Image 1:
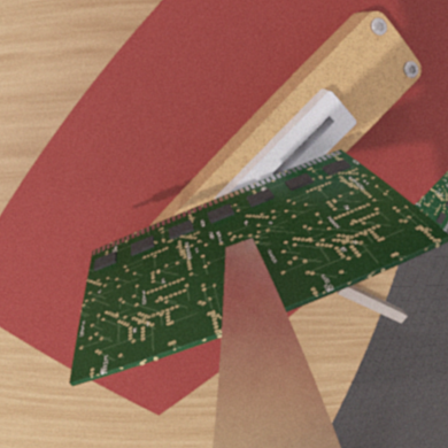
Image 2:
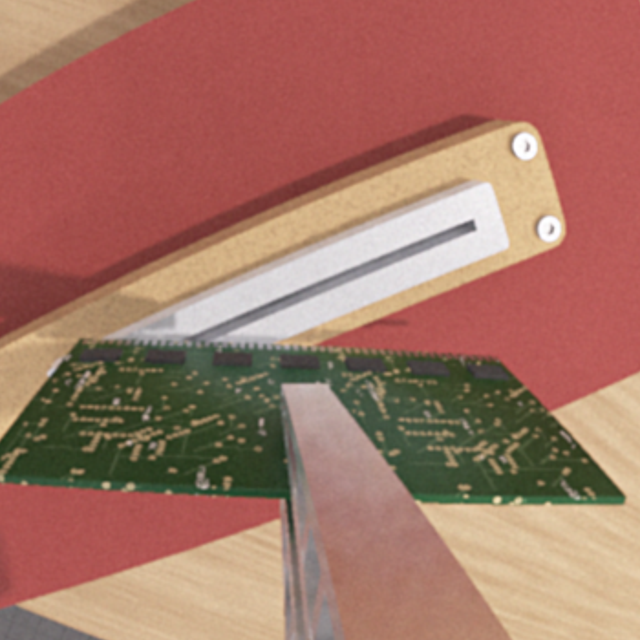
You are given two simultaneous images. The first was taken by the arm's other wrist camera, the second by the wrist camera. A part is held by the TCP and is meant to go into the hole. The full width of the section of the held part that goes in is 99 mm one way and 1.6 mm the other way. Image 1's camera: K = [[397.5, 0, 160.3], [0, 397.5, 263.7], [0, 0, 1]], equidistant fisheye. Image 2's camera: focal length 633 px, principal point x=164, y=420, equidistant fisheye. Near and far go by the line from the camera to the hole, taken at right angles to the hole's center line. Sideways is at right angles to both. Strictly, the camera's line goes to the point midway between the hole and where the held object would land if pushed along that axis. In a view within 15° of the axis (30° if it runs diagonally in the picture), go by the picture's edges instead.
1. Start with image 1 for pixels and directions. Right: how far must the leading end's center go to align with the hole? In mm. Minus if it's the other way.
5
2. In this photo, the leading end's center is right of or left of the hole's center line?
Left
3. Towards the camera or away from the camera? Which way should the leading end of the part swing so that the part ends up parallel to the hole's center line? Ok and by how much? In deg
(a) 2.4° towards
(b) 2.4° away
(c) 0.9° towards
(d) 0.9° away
b
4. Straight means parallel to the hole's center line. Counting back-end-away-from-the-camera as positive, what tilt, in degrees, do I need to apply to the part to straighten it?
-2.4 degrees
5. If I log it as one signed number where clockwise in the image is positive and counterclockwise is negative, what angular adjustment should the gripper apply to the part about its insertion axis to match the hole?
-25.8°
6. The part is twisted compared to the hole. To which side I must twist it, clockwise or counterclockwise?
Counterclockwise
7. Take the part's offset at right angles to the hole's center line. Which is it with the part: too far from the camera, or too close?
Too close to the camera, 9 mm.
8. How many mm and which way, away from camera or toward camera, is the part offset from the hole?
9 mm toward the camera.
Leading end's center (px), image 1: x=216, y=200
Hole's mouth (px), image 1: x=235, y=215
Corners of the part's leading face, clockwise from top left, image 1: x=98, y=247, x=334, y=151, x=335, y=155, x=100, y=250
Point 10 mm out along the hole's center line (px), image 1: x=239, y=227
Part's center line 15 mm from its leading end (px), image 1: x=224, y=218
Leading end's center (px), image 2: x=292, y=347
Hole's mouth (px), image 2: x=276, y=306
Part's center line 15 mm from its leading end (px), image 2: x=297, y=370
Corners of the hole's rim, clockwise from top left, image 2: x=85, y=382, x=469, y=219, x=473, y=232, x=91, y=392
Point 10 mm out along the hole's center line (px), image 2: x=279, y=320
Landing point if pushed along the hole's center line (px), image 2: x=292, y=344
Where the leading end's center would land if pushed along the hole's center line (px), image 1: x=216, y=198
